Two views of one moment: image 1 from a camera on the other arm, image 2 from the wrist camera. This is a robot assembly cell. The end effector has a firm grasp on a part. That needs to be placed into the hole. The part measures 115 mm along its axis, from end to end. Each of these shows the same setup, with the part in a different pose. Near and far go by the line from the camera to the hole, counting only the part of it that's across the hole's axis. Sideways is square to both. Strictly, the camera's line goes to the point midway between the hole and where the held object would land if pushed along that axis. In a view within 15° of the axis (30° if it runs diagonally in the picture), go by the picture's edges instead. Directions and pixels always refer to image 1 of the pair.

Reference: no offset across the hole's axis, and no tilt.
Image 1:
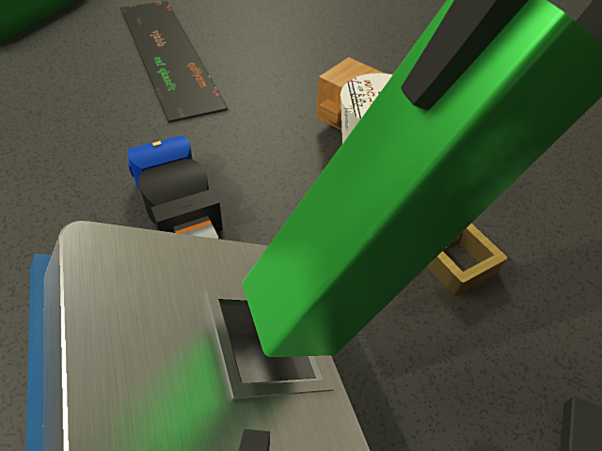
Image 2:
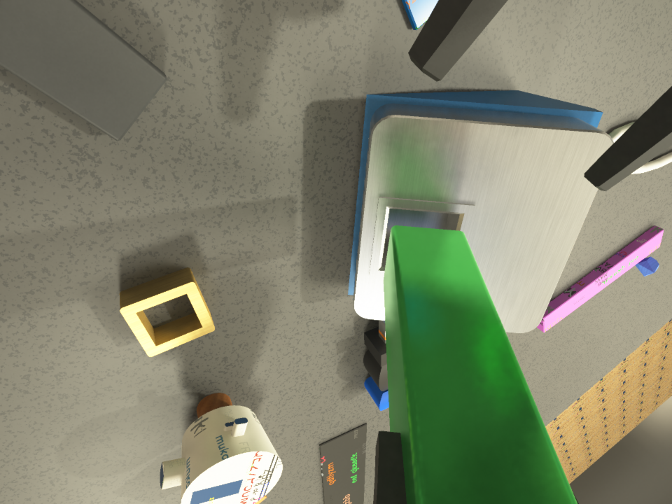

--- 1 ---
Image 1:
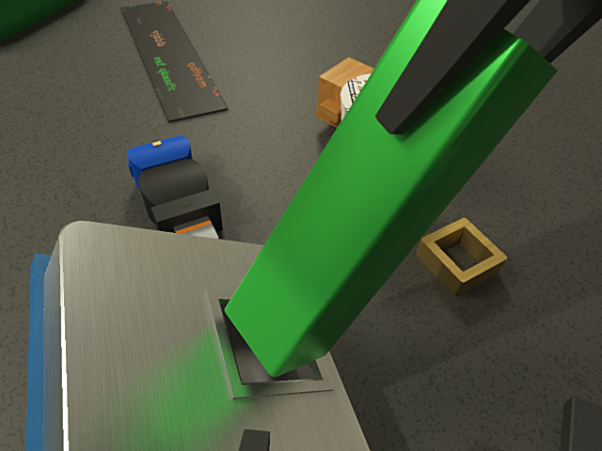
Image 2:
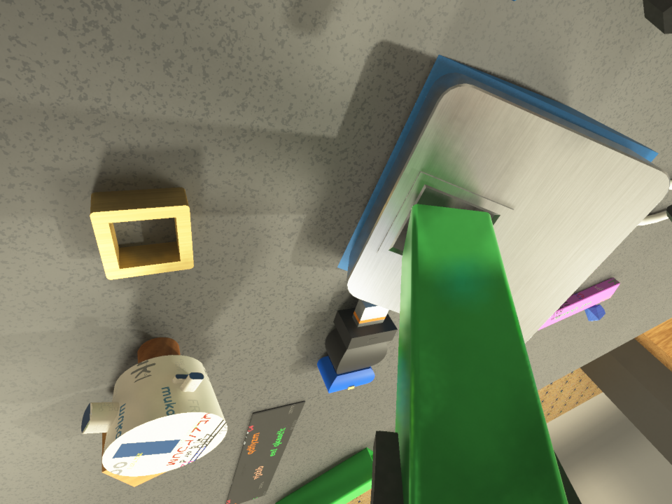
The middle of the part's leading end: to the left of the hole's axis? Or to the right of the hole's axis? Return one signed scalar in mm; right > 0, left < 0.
0.0
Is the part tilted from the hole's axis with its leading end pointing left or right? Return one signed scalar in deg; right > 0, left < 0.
+4
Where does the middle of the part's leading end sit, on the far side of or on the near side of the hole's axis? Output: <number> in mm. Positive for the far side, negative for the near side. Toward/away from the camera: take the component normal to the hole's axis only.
0.0
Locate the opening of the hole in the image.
(270,339)
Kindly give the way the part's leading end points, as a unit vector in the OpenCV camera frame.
[-0.49, 0.75, 0.45]
